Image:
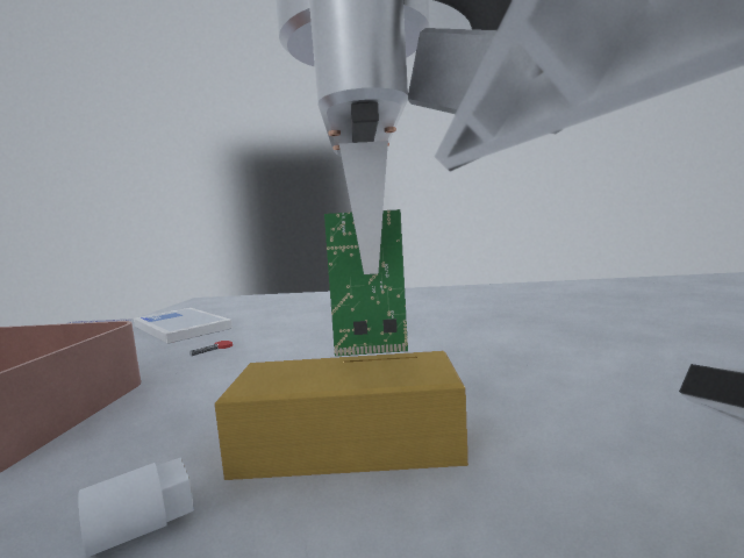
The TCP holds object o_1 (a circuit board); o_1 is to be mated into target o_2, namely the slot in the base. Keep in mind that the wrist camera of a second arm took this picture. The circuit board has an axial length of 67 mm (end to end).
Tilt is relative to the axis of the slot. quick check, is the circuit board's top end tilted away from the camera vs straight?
yes
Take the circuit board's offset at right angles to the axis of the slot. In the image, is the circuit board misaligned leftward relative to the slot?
Yes
